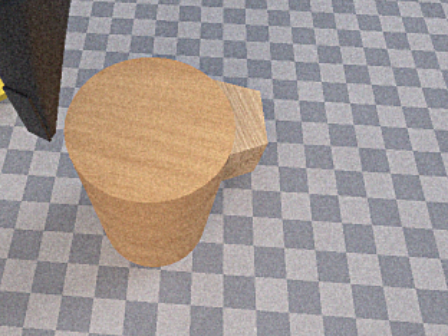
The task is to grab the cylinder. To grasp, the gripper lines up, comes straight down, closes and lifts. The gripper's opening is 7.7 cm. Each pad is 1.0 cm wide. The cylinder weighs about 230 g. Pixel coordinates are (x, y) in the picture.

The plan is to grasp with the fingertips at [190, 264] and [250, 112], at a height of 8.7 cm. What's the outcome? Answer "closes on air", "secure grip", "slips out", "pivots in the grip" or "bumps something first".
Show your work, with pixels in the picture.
Way in: clear.
The fingers overlap it by 2.4 cm from their tips.
They meet a corner or a slope.
That's too steep for friction to hold.
Answer: slips out
